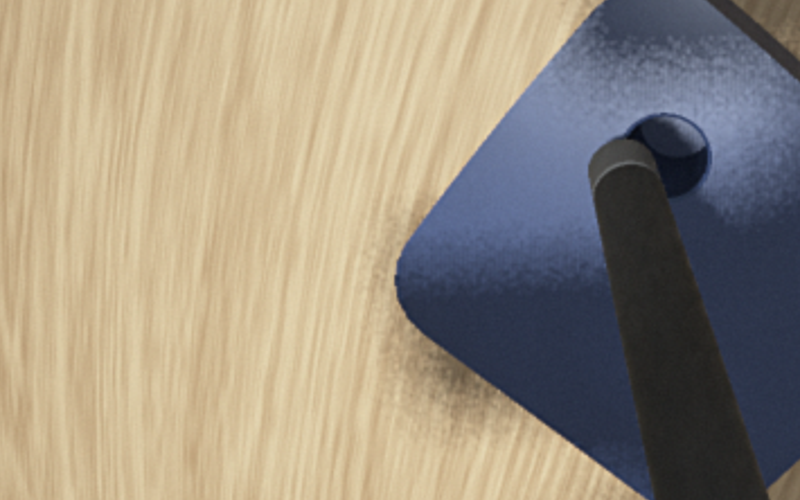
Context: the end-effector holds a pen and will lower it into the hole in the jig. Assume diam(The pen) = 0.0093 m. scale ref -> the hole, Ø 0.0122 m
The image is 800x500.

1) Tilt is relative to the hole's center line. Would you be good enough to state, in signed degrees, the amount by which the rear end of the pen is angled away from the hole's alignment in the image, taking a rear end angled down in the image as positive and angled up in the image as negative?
+10°
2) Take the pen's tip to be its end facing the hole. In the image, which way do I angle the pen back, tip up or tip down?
Tip down
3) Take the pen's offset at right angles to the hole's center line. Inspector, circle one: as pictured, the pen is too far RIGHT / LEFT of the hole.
Left
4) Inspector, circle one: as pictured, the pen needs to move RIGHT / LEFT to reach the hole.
Right
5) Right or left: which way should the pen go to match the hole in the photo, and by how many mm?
Right, 6 mm
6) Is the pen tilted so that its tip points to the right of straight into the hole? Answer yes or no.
no
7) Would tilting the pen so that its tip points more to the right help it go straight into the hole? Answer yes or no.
yes
